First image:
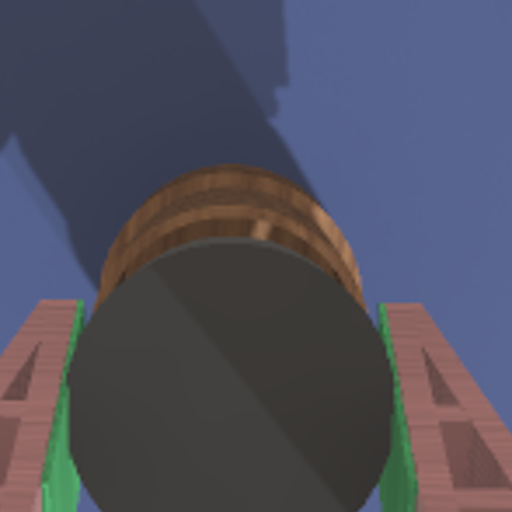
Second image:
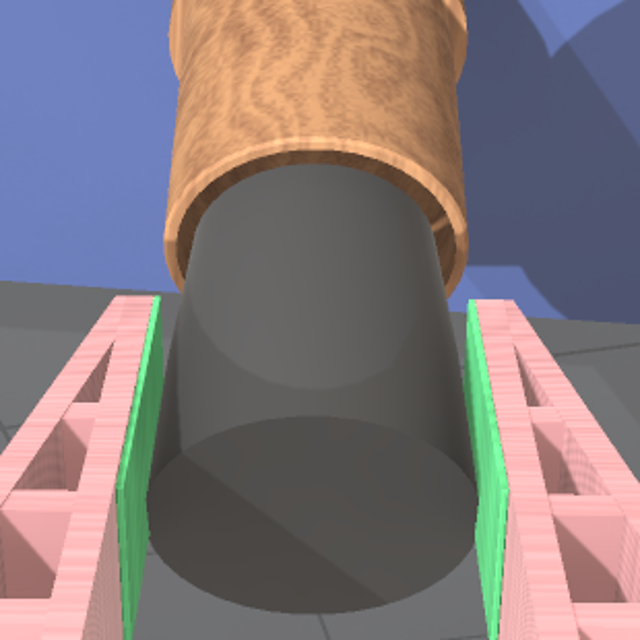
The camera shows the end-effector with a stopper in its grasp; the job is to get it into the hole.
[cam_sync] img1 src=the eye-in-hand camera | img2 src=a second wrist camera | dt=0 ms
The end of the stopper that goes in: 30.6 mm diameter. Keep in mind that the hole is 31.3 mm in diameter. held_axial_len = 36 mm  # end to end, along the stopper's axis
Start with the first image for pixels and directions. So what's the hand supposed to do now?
It's lined up and straight, so push it straight in.
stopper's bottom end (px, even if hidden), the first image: [231, 349]
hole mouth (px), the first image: [230, 346]
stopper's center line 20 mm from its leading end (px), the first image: [231, 378]
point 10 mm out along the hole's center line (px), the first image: [229, 360]
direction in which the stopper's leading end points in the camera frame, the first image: [-0.01, -0.11, 0.99]
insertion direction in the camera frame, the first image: [-0.02, -0.11, 0.99]
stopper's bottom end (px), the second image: [314, 253]
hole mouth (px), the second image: [316, 254]
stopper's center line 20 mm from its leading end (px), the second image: [313, 391]
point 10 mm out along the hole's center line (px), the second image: [315, 319]
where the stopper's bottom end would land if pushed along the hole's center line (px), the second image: [314, 252]
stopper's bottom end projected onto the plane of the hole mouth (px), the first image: [231, 348]
